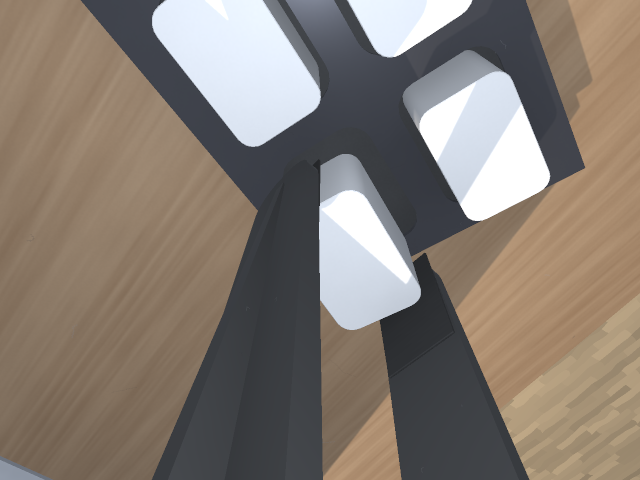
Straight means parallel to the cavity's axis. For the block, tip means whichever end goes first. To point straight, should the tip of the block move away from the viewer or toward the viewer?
toward

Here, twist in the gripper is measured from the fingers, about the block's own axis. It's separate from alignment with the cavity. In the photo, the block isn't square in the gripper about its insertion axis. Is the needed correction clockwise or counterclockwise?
Counterclockwise

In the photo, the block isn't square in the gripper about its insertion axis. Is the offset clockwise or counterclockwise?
Clockwise

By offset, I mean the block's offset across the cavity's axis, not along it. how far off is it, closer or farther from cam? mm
farther, 1.2 mm

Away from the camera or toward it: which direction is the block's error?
Away from the camera.

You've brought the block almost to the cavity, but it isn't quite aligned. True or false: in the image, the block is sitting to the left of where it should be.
True

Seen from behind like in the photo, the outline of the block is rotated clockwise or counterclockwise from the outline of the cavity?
clockwise
